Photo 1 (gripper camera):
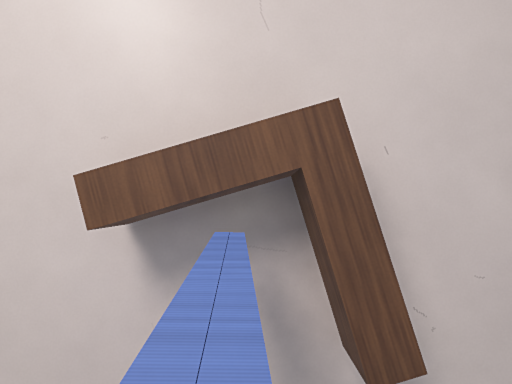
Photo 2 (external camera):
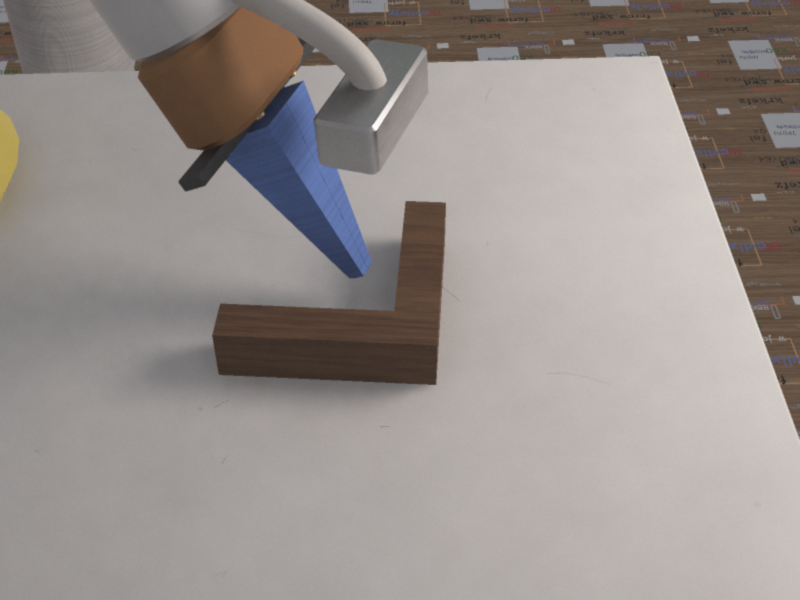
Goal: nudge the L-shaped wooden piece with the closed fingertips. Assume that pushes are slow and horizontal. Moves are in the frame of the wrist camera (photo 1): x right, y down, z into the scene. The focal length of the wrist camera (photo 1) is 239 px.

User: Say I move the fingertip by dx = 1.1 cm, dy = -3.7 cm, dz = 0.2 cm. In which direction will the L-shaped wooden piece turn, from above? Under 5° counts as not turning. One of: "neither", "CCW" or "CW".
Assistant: CW

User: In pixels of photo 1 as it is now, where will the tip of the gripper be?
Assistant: [258, 144]

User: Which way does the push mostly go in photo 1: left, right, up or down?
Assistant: up

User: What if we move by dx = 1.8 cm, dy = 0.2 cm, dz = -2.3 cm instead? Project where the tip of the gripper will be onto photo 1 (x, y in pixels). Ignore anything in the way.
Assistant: [285, 260]

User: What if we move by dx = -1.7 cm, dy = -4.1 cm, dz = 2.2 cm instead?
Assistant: [200, 143]
